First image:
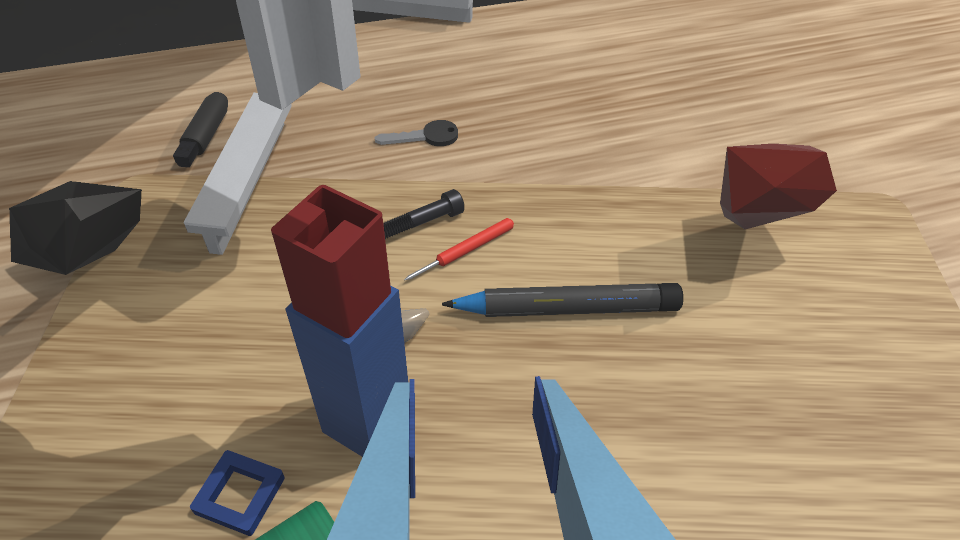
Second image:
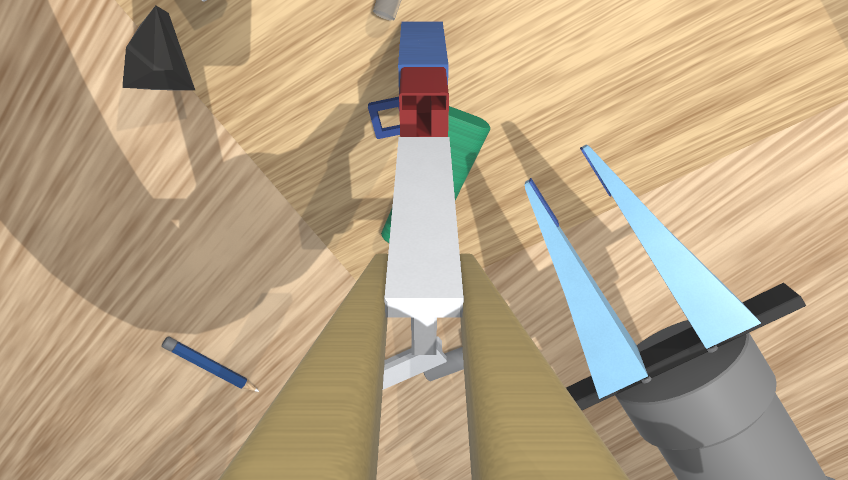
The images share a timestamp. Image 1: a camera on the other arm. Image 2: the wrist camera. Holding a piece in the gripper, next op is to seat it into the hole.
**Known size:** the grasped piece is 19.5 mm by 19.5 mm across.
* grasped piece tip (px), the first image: [300, 86]
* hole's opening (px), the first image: [327, 221]
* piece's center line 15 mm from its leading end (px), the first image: [289, 26]
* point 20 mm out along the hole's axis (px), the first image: [316, 166]
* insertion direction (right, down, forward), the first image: [-0.02, 0.64, 0.77]
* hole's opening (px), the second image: [424, 116]
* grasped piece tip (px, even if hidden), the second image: [423, 159]
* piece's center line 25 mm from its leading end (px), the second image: [423, 189]
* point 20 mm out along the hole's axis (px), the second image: [424, 135]
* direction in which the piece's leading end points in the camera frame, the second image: [0.00, -0.56, 0.83]
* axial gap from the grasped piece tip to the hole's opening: 43 mm
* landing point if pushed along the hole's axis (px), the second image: [422, 115]
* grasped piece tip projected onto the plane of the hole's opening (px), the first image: [327, 219]
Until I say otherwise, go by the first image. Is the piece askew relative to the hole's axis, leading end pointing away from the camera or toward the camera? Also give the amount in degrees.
1 degree toward
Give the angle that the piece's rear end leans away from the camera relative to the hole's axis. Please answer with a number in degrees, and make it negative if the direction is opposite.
1
